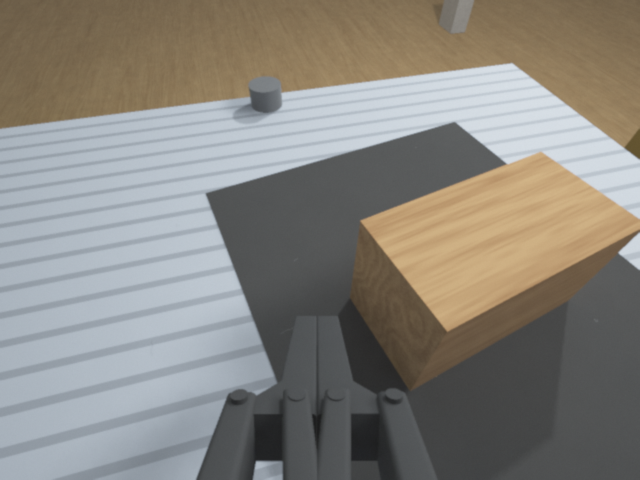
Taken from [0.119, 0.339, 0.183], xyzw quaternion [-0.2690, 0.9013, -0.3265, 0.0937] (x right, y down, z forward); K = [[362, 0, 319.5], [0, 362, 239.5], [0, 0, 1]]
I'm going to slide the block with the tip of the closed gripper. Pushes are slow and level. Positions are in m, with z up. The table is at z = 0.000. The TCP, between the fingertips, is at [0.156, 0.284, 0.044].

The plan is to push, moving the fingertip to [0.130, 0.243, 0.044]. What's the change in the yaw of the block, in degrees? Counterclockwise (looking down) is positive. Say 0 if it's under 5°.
0
